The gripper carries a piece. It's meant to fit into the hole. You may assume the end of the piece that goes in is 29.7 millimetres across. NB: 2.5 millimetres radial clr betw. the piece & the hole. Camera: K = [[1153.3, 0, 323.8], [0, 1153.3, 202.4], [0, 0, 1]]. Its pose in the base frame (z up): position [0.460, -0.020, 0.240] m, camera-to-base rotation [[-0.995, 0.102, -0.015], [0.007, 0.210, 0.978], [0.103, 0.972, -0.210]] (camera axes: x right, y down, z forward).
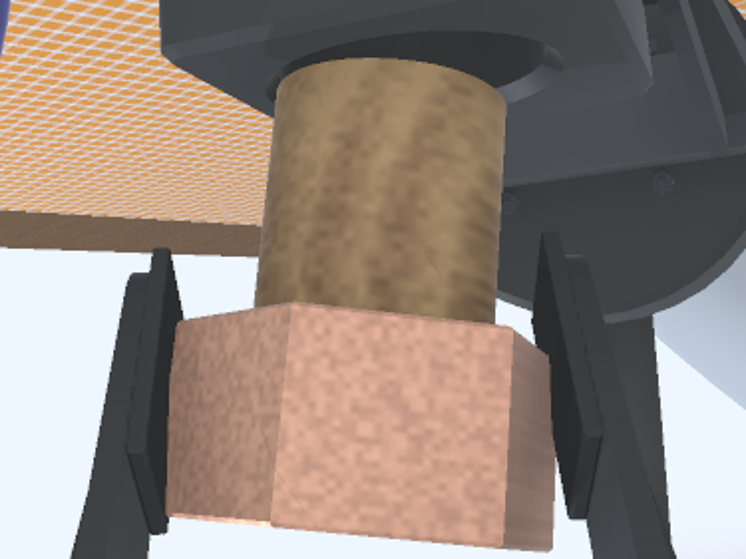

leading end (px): (390, 103)
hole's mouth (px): (413, 82)
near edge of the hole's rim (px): (411, 38)
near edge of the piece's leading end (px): (387, 58)
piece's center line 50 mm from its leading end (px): (358, 500)
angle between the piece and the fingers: 32°
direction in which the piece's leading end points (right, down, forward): [0.09, -0.96, 0.27]
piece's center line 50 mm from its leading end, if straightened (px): (421, 500)
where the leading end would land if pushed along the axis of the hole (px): (389, 84)
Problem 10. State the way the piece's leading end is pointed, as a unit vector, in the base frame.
[-0.19, 0.06, -0.98]
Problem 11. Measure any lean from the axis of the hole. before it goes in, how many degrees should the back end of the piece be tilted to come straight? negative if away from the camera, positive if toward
-5°
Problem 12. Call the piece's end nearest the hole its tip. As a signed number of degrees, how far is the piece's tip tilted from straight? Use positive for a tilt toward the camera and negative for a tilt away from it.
-5°
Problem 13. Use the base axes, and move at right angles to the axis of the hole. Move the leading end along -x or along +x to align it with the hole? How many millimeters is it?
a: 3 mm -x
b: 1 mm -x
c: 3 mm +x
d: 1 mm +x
a
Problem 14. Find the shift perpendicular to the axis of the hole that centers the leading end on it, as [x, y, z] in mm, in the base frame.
[-3.1, -0.1, 0.1]
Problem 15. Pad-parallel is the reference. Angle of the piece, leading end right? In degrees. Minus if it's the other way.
7
